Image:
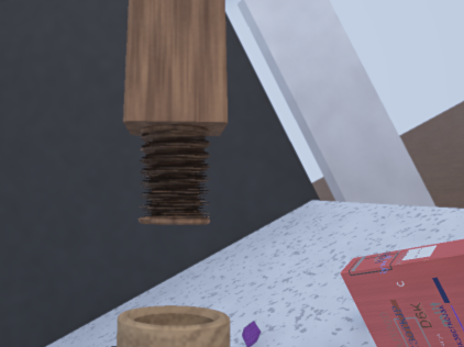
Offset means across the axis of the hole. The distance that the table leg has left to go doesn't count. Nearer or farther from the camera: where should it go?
farther

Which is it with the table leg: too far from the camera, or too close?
Too close to the camera, 3 mm.
